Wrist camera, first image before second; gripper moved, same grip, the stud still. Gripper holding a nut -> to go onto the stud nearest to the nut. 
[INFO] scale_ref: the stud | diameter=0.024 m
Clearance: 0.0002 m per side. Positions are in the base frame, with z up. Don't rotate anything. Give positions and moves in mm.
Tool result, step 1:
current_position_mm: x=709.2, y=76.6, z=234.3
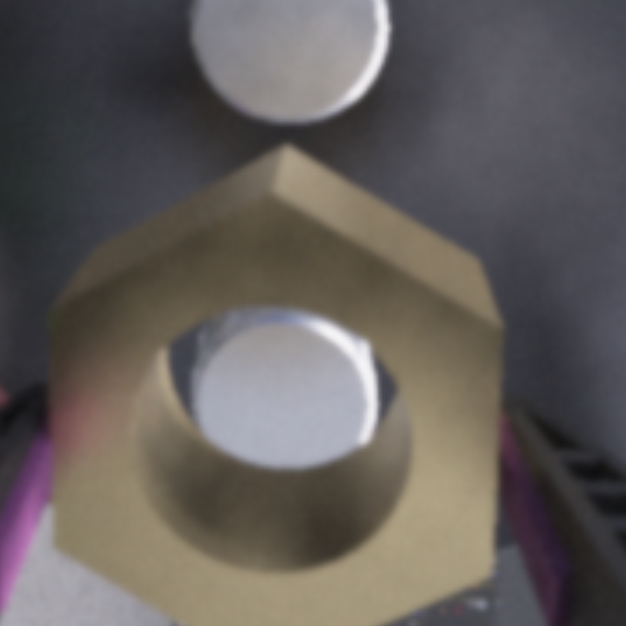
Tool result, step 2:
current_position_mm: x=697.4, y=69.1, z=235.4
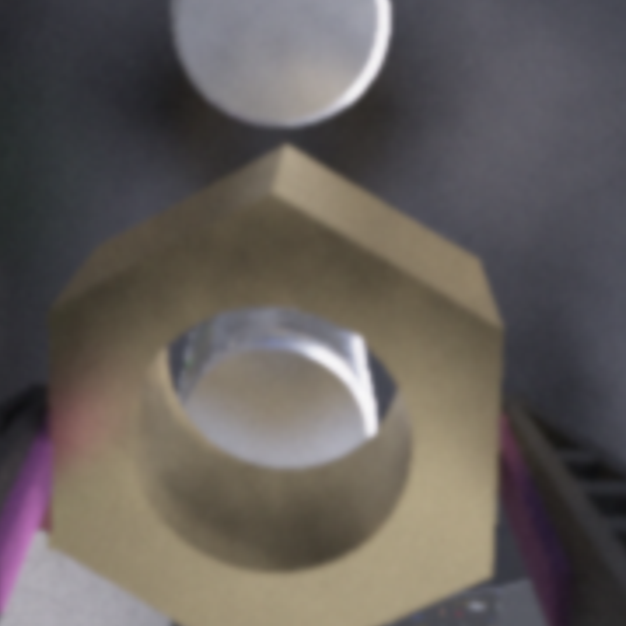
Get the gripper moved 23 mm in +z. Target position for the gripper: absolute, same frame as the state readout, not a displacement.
x=697.4, y=69.1, z=258.4
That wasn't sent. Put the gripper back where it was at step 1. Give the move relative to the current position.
x=11.8, y=7.5, z=-1.1
